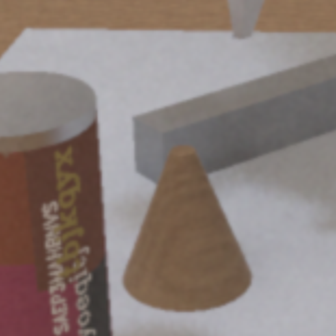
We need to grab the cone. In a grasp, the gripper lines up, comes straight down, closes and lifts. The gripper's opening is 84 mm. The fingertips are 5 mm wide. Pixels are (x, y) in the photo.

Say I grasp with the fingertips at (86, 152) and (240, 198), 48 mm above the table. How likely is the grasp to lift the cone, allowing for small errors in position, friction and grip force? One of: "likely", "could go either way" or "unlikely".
likely
